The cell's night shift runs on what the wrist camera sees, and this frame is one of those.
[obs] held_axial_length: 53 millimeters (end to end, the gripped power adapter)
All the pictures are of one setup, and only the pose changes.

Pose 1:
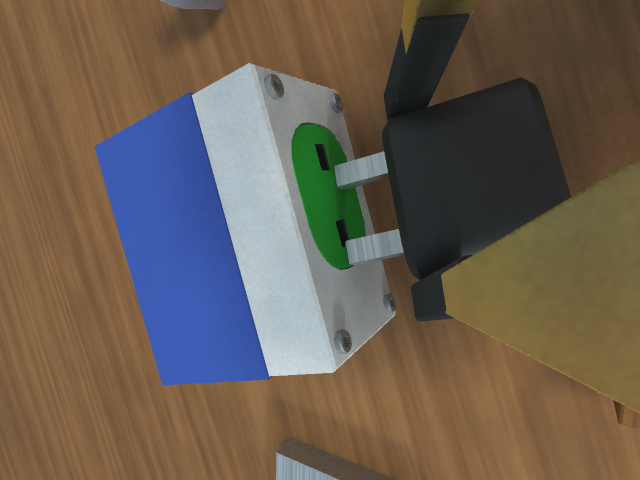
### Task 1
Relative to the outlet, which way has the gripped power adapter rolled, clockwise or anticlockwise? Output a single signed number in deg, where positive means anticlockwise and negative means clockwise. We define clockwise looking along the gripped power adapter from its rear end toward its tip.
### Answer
-17.4
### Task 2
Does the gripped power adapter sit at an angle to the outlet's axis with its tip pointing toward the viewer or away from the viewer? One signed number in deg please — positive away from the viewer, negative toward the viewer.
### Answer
-11.1
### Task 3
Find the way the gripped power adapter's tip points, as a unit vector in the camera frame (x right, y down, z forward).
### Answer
[-0.92, 0.21, 0.33]
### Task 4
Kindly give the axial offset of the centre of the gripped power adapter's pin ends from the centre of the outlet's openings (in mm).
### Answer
1 mm

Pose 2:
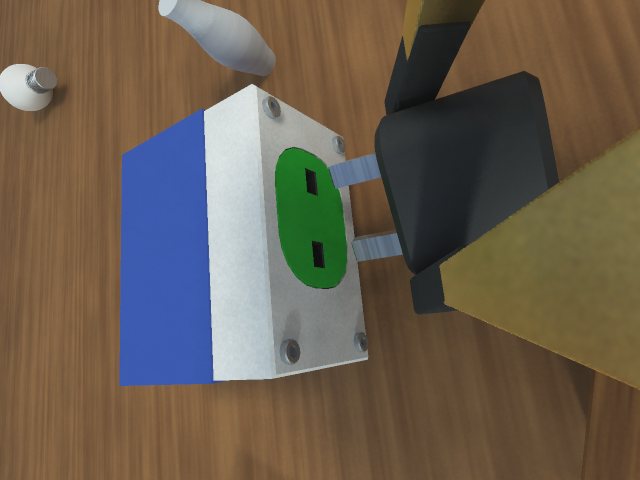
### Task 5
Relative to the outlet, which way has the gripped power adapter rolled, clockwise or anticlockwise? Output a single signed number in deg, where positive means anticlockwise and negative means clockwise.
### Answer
28.4
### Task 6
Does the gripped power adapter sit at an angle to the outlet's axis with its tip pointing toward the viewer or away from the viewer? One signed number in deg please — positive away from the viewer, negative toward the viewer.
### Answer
-6.1
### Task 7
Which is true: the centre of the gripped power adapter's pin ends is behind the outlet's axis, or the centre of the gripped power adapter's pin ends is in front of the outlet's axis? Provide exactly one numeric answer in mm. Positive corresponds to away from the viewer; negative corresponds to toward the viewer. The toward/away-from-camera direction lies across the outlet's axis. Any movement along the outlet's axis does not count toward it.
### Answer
2
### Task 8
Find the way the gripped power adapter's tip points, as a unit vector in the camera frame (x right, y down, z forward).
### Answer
[-0.87, 0.17, 0.46]
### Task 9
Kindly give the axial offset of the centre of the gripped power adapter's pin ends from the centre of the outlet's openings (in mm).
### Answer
9 mm

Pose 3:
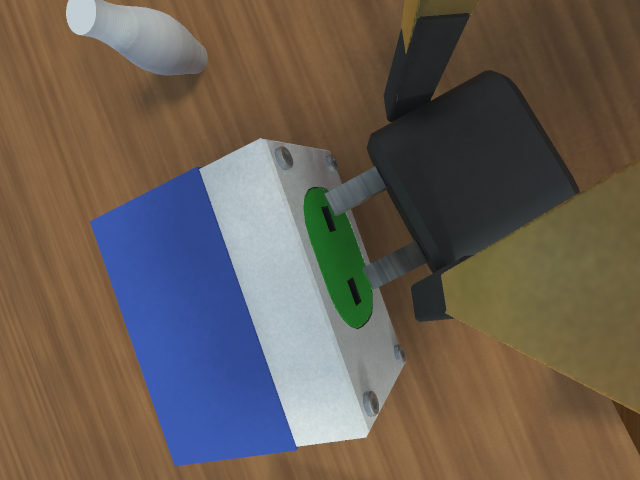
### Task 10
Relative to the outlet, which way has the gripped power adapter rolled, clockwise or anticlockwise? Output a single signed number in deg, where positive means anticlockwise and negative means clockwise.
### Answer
-4.5
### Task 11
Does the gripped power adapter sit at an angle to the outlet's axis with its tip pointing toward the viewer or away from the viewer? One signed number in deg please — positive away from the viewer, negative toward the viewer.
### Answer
-17.6
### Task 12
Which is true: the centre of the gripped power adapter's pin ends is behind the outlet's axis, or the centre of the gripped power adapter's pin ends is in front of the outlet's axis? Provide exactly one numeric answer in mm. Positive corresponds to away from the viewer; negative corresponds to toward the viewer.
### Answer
-7
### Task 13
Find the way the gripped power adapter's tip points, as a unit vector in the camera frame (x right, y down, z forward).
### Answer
[-0.88, 0.47, 0.10]
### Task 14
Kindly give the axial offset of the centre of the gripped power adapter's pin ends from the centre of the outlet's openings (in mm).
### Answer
6 mm

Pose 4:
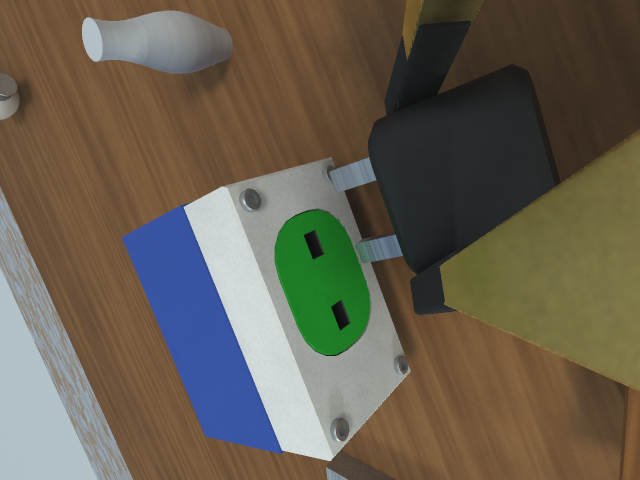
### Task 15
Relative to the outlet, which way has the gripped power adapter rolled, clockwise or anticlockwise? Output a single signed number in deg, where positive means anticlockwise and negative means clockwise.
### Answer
4.1
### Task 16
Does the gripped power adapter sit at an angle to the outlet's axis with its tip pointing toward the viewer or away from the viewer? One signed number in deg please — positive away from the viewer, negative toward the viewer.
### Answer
-9.6
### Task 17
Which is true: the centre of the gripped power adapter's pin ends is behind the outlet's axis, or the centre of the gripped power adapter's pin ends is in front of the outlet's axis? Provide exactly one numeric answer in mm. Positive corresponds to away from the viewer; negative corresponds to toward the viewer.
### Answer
7
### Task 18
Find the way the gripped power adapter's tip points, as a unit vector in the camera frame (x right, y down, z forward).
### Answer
[-0.80, 0.21, 0.56]
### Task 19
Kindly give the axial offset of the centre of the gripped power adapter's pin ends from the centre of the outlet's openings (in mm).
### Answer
7 mm

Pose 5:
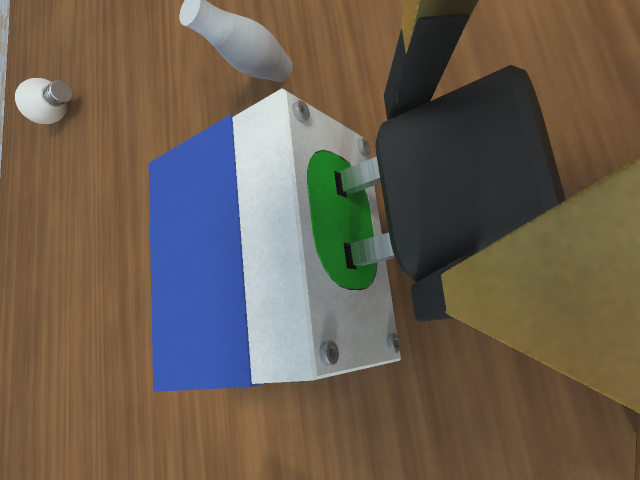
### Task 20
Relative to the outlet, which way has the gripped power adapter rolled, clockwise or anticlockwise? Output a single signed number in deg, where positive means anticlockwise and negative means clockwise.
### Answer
0.0
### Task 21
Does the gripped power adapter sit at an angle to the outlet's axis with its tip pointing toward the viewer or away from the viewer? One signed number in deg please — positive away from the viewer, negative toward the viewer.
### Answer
0.5
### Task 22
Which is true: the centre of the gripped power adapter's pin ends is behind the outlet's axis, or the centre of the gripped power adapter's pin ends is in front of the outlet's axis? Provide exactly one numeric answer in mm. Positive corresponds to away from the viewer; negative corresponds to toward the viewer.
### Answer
0
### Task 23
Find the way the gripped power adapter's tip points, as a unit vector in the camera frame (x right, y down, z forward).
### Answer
[-0.79, 0.24, 0.57]
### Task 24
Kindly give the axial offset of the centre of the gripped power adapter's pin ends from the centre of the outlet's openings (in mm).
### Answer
1 mm
